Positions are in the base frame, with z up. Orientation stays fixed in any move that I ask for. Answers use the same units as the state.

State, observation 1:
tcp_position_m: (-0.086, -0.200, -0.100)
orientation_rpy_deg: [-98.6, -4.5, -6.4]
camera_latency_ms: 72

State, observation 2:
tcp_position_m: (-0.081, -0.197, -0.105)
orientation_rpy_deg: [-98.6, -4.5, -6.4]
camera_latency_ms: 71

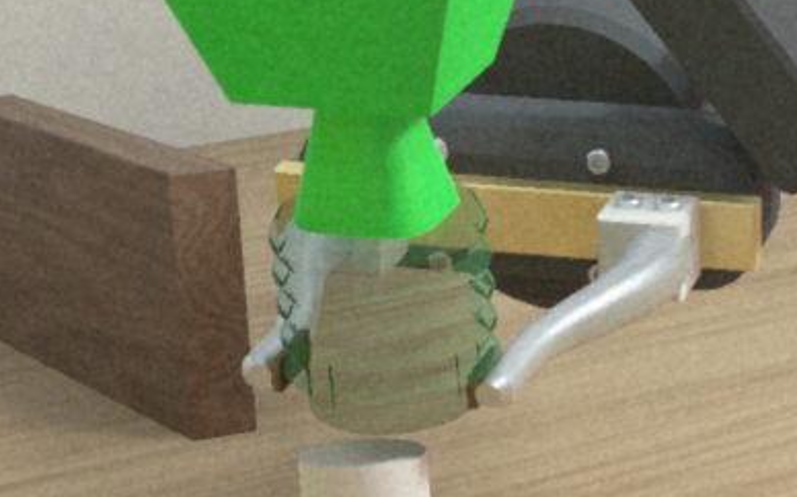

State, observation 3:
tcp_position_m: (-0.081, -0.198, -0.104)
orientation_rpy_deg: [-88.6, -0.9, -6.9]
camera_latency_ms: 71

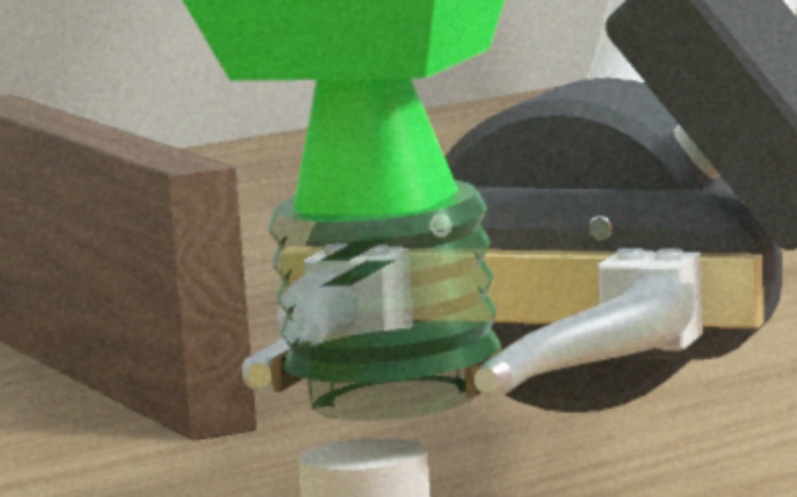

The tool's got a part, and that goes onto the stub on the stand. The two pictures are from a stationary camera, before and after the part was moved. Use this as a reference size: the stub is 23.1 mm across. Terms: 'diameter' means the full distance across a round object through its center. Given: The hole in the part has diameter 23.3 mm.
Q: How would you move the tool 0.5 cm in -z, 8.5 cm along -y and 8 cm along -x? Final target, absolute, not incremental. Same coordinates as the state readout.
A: (-0.161, -0.283, -0.109)
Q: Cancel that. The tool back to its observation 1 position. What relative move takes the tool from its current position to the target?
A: (-0.005, -0.002, 0.004)
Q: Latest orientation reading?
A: [-88.6, -0.9, -6.9]
